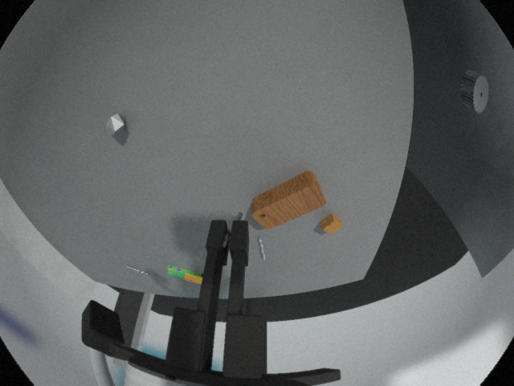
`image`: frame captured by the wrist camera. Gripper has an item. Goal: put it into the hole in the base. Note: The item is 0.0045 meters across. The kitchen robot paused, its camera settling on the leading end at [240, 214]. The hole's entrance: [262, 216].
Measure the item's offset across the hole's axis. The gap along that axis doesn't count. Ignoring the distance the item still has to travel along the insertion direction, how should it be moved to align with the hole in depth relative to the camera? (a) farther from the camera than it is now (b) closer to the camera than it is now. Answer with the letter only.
a
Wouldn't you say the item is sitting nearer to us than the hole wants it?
Yes
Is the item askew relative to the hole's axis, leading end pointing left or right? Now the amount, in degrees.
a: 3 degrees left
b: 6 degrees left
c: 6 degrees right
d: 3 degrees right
c
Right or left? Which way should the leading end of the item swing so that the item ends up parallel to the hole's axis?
Left
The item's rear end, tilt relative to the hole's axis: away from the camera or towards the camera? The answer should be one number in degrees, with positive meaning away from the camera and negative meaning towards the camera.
-26
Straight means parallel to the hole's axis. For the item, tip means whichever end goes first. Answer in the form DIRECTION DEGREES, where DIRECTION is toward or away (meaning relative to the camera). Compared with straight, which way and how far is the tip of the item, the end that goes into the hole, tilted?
away 26
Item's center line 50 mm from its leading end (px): [226, 241]
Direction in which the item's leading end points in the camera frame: [0.10, -0.24, 0.97]
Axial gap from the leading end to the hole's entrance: 1.0 mm
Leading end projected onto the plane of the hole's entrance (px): [240, 213]
